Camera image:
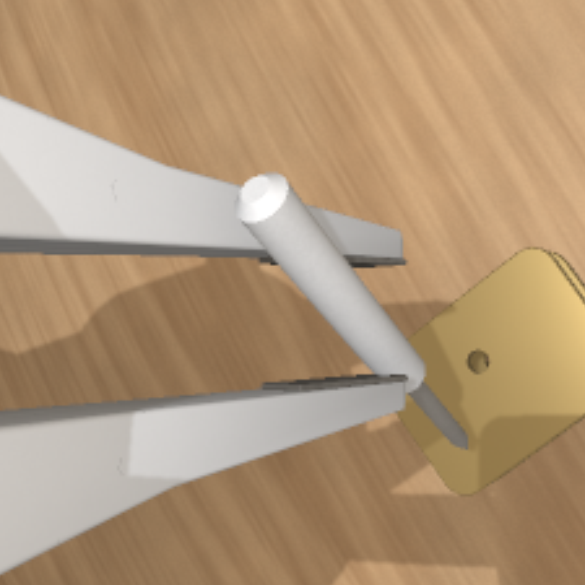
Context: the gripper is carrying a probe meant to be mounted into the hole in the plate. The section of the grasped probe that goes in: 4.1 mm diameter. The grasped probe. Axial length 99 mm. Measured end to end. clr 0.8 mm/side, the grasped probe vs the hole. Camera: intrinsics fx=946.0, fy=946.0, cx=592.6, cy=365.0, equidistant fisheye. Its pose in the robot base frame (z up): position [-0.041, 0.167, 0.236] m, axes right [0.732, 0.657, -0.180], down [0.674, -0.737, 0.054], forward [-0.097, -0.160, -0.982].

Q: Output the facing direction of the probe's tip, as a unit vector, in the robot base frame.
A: [0.36, -0.34, -0.87]
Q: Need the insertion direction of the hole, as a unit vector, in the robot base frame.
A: [0.00, 0.00, -1.00]
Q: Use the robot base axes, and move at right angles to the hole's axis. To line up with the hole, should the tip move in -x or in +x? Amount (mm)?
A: 13.0 mm -x
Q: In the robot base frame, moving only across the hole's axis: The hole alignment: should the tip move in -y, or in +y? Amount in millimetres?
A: 14.1 mm +y
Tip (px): [467, 448]
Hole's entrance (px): [478, 361]
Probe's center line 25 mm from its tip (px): [429, 403]
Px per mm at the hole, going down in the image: 4.2
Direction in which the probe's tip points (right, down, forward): [0.20, 0.45, 0.87]
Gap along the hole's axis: 9.9 mm
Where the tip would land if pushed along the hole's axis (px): [480, 442]
